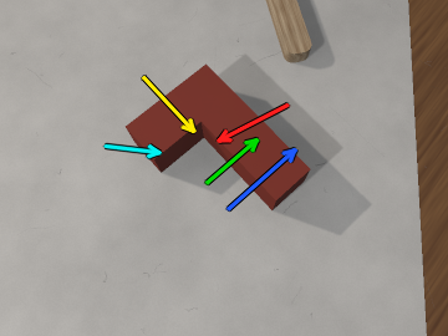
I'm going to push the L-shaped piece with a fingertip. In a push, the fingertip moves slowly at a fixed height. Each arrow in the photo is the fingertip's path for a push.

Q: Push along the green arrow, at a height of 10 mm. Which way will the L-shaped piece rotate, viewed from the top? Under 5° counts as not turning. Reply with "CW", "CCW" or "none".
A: CCW
